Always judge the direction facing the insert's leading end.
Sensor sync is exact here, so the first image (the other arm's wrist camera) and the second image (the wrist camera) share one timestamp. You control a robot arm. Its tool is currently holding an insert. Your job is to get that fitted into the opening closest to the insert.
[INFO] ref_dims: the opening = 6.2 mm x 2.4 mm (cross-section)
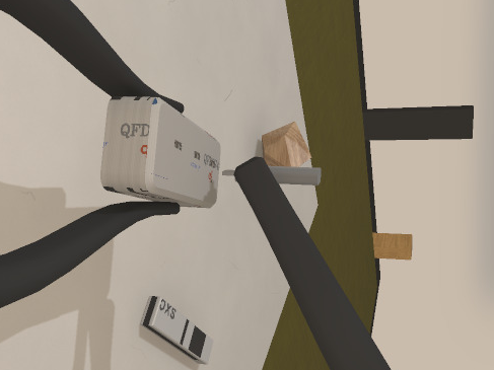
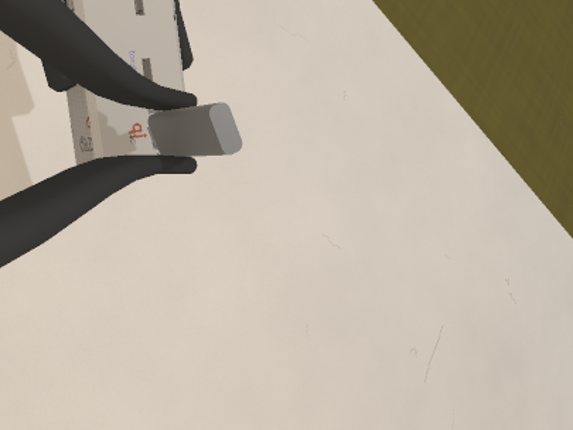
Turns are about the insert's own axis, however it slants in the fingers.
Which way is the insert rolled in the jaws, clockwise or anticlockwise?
Clockwise

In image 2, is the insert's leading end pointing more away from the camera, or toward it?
Away
